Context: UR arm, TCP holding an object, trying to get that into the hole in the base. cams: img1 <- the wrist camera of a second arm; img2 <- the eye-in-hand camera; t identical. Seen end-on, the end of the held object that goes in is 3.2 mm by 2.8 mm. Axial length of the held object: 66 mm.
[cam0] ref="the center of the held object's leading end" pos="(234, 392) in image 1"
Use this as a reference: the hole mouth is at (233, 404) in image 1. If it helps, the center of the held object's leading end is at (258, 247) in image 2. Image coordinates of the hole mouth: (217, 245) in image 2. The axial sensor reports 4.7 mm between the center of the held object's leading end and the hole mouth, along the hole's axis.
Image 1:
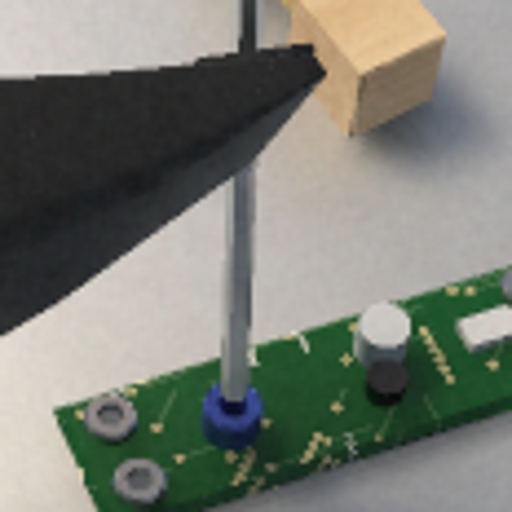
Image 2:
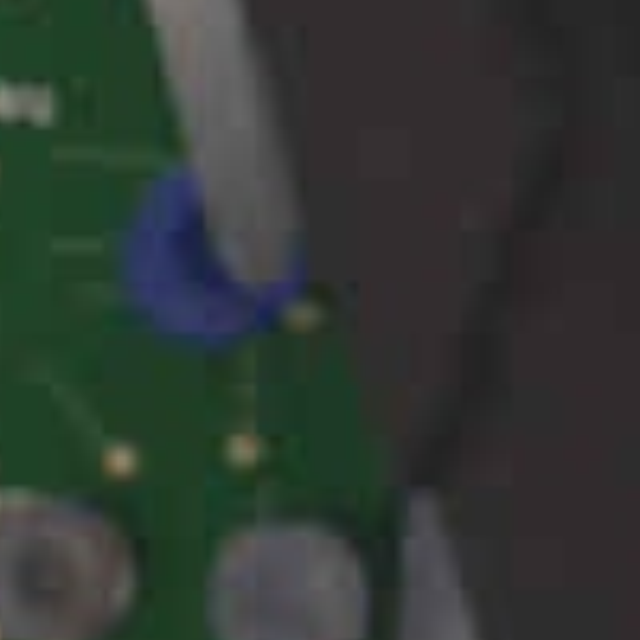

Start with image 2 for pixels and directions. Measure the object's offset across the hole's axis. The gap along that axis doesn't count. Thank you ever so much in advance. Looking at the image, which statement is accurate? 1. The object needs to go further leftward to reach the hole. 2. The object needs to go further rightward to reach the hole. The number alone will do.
1
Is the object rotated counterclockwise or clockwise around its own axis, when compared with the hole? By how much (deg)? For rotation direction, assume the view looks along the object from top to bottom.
counterclockwise, 9.8°
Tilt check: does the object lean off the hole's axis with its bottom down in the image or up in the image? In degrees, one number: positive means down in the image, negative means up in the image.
1.4
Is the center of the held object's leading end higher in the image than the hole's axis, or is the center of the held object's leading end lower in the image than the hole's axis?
lower
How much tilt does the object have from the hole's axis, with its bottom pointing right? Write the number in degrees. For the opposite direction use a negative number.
9.2
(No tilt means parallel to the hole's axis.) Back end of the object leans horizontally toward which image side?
Left
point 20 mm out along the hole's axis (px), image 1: (248, 311)
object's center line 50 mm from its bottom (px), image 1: (245, 75)
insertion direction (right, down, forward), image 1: [-0.01, 0.50, 0.86]
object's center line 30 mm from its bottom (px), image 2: (220, 59)
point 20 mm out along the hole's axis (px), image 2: (285, 144)
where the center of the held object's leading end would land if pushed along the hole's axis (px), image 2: (243, 268)
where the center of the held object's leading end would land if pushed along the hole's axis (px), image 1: (230, 413)
